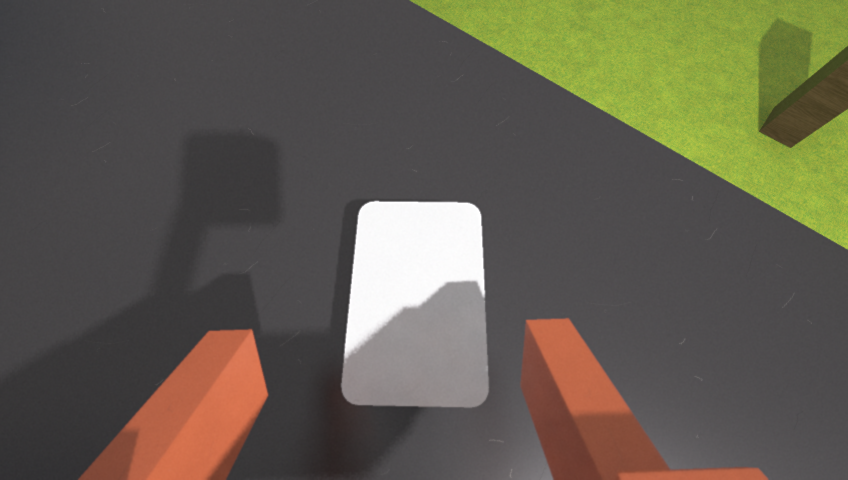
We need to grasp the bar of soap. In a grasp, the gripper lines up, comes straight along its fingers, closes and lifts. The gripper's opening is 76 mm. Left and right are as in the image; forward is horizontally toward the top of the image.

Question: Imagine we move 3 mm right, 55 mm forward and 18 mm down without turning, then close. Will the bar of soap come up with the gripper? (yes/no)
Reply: no
